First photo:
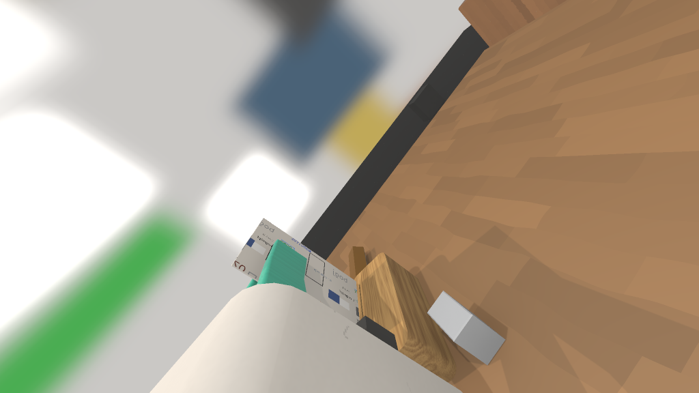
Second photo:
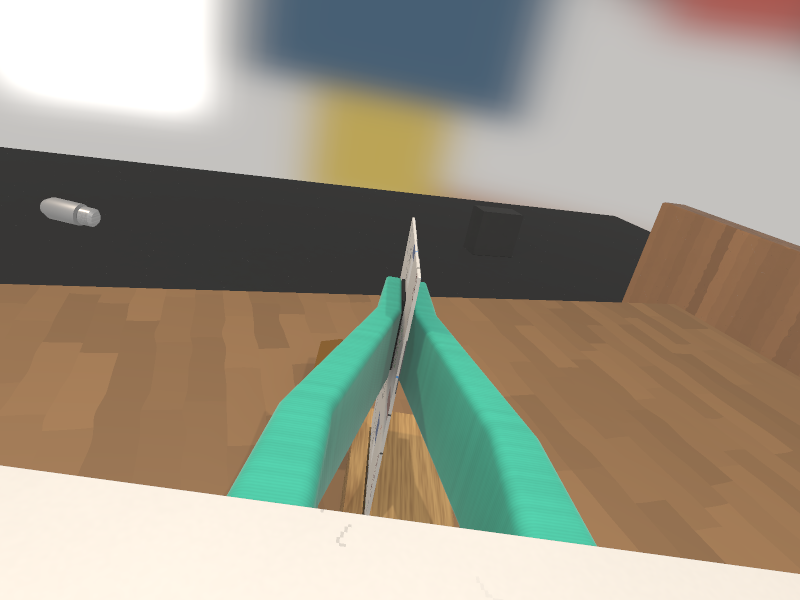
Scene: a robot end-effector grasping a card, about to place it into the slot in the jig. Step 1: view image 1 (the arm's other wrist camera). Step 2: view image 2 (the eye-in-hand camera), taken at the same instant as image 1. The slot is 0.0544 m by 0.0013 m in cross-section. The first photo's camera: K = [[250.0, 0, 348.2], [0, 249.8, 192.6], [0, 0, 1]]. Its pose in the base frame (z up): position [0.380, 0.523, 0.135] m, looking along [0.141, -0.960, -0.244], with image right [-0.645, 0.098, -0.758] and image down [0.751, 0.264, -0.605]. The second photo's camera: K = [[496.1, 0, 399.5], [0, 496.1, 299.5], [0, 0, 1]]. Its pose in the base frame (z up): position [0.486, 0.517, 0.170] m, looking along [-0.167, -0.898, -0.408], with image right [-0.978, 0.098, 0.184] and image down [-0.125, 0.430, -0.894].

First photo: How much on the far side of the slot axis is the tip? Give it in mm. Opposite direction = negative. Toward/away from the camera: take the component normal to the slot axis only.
-0.1
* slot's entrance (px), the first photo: [362, 311]
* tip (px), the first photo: [358, 308]
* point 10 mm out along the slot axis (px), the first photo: [351, 304]
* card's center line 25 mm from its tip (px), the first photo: [329, 289]
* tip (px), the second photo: [369, 467]
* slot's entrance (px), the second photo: [367, 475]
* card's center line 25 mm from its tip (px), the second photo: [380, 411]
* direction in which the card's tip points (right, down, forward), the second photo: [-0.18, 0.89, 0.41]
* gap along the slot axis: 3.8 mm
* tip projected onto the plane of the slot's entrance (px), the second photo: [367, 475]
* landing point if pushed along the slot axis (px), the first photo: [362, 311]
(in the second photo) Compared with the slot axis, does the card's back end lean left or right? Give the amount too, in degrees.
0°
